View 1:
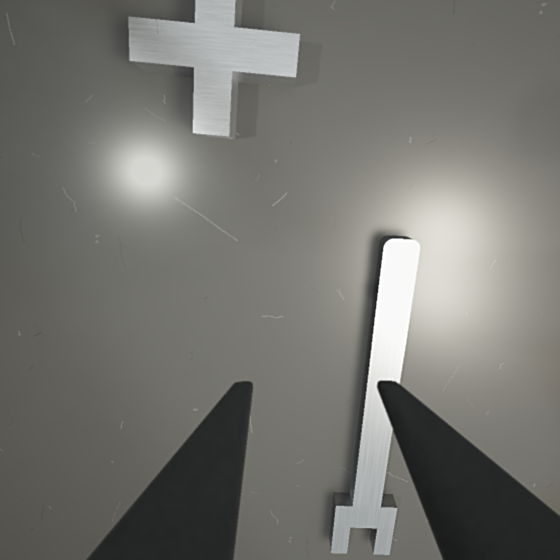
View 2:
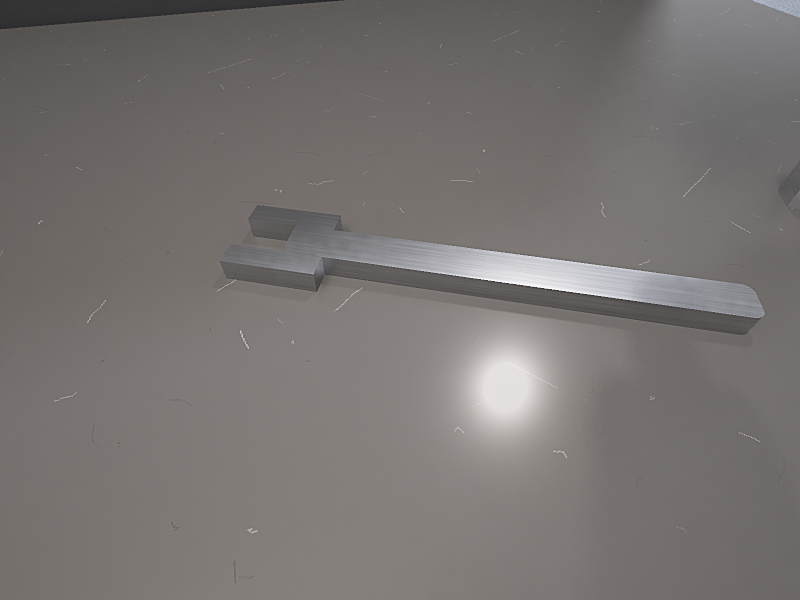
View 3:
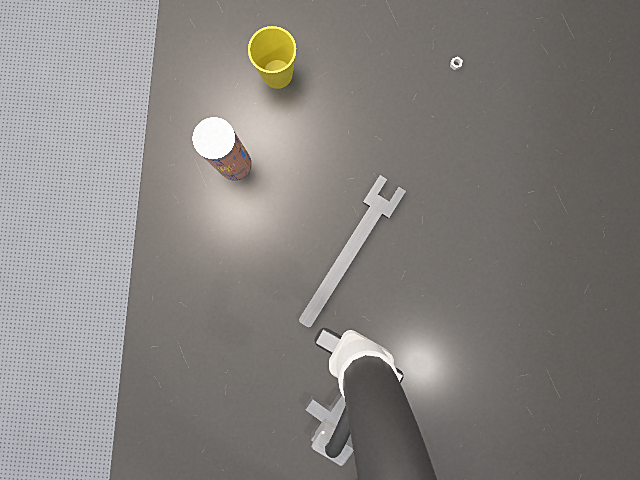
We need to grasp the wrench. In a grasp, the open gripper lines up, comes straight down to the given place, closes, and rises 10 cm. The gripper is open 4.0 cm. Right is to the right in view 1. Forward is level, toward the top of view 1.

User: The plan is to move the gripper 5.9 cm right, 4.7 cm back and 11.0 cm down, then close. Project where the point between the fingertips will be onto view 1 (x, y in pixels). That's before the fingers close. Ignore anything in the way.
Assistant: (390, 351)

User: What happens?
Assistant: The fingers miss it, and close on air.

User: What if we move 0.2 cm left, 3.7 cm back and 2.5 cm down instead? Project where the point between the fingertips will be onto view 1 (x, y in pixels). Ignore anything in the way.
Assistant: (301, 428)

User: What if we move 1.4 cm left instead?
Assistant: (270, 385)
